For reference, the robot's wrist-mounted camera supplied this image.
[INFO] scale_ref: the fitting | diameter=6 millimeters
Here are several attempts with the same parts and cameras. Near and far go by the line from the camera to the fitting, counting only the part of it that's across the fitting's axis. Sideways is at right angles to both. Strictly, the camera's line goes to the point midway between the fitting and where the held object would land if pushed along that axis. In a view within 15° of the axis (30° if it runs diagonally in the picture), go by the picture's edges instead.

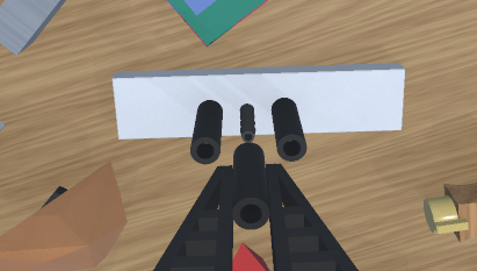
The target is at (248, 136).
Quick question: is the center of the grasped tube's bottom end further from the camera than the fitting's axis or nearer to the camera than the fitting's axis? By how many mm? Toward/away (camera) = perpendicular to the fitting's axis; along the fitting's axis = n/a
0.0 mm
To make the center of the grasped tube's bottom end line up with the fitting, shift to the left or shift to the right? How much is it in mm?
0.0 mm
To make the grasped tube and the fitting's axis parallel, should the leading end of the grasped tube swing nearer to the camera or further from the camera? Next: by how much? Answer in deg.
0°

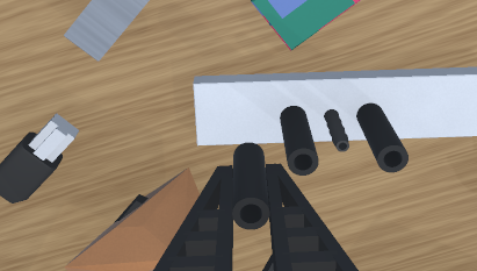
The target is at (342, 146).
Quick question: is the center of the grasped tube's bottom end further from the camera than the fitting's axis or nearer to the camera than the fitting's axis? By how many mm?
nearer, 7.0 mm
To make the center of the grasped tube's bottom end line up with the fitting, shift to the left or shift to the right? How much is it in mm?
right, 32.7 mm
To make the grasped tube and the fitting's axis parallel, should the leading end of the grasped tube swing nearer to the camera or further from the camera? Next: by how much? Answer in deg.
nearer, 2°

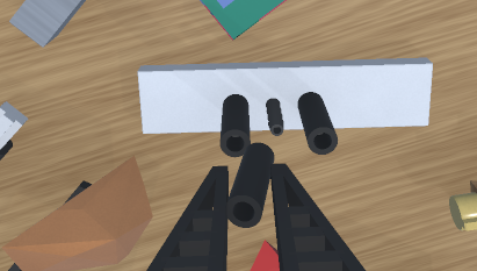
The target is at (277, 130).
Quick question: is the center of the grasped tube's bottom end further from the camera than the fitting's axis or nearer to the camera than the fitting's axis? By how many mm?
further, 2.7 mm
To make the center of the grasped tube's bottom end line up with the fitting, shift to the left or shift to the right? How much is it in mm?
right, 7.3 mm
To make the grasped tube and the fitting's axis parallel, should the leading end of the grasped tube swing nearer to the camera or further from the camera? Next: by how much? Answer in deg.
nearer, 1°

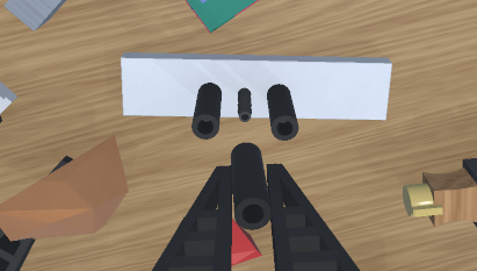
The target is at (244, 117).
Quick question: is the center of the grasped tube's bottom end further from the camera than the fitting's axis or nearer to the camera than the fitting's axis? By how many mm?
nearer, 0.2 mm
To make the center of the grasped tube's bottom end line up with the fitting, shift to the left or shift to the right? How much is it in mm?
0.0 mm
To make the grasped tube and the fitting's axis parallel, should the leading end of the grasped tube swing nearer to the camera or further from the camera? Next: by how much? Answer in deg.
0°

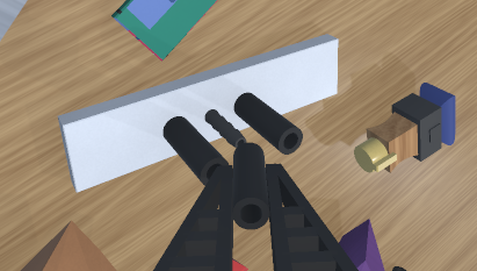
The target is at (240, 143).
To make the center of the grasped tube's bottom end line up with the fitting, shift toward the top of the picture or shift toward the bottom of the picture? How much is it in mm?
up, 1.2 mm
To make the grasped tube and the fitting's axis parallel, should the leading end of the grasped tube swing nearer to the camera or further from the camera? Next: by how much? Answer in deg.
nearer, 23°

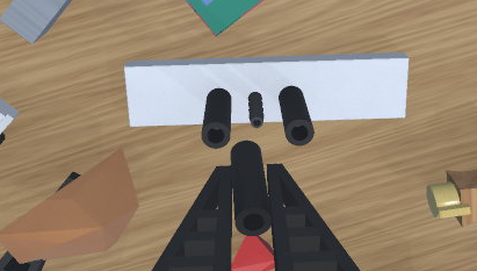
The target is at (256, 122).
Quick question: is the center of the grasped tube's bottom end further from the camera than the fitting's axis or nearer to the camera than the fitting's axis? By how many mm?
further, 0.9 mm
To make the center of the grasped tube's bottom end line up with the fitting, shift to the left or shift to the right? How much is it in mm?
right, 4.6 mm
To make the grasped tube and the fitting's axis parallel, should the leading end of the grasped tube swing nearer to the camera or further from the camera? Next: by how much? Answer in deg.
further, 8°

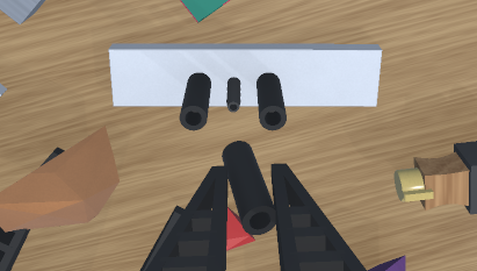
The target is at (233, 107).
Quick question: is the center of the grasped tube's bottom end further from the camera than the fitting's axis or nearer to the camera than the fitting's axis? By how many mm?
further, 1.3 mm
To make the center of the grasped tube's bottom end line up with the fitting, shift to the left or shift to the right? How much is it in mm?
left, 1.5 mm
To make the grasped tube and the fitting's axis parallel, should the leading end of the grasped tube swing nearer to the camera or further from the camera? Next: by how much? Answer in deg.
further, 5°

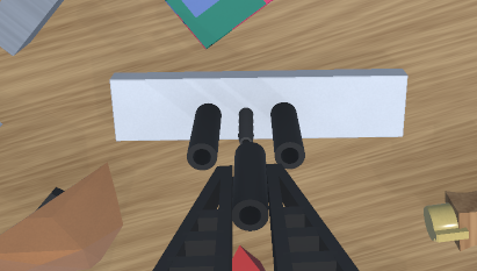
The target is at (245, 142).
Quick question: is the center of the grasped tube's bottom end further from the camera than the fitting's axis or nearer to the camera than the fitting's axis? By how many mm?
nearer, 1.2 mm
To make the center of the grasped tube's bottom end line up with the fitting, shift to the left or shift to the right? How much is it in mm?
left, 1.5 mm
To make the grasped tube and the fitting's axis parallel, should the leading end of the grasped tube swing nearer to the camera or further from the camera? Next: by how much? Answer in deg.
0°
